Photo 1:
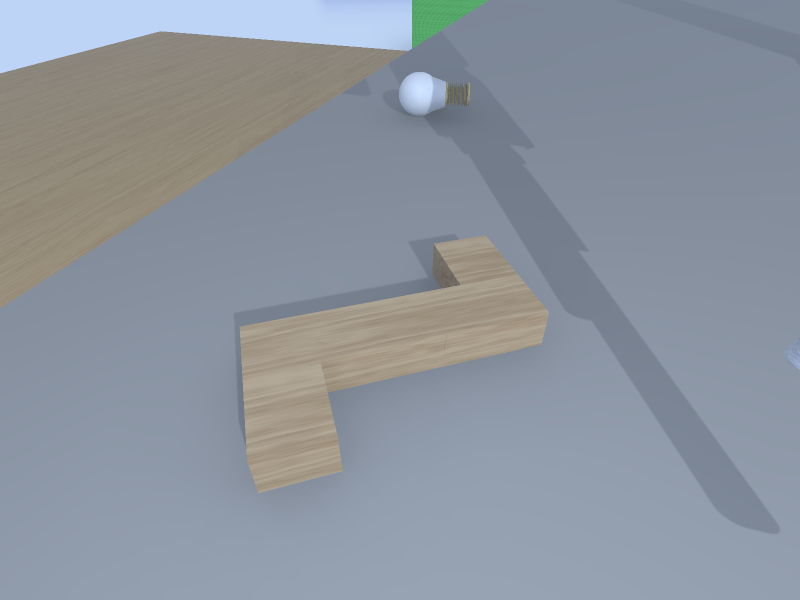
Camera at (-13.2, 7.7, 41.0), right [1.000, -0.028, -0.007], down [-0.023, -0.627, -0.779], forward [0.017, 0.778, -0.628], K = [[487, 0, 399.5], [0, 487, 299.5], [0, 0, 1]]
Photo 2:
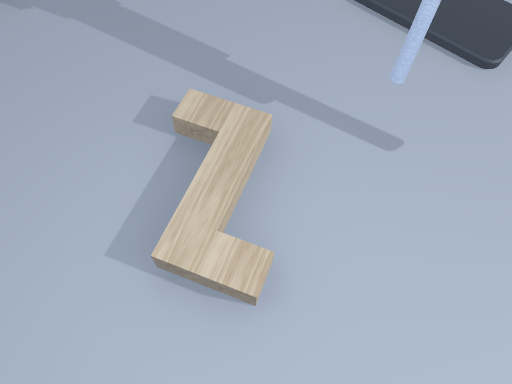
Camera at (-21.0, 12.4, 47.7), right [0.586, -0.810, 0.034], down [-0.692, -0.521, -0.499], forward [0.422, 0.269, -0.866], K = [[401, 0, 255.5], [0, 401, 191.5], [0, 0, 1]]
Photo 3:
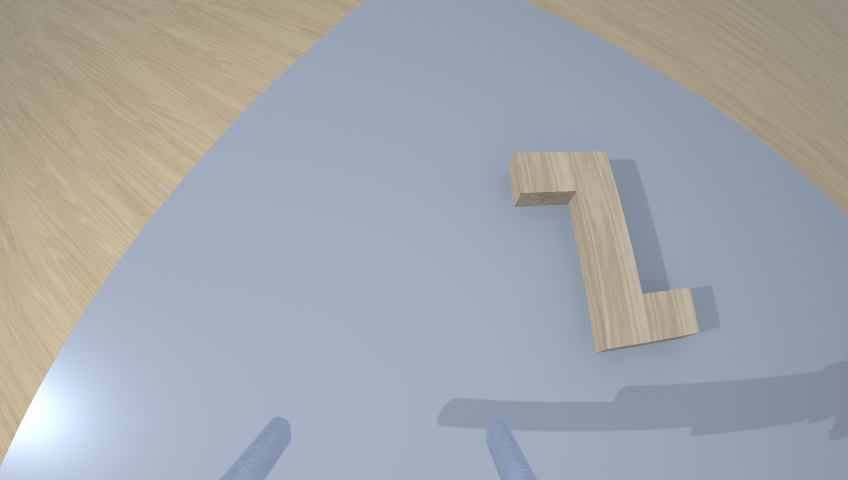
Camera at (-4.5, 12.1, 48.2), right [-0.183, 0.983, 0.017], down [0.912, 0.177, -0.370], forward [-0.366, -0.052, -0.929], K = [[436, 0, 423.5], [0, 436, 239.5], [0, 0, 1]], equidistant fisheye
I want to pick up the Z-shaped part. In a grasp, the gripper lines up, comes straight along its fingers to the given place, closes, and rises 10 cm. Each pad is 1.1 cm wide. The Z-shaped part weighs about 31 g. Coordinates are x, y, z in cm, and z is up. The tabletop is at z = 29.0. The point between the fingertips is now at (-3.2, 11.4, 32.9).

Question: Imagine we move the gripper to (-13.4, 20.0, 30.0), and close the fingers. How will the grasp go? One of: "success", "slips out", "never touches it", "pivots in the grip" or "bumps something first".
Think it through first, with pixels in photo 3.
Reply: Open fingertips: (546, 240) and (669, 240)
Their height above the table: 1.0 cm
Way in: clear.
The fingers overlap it by 0.7 cm from their tips.
Width at the pads: 2.2 cm
Once gripped, the pads press on it head-on.
Weight: about 31 g
Center of mass: (603, 246)
The pads can hold that.
Answer: success
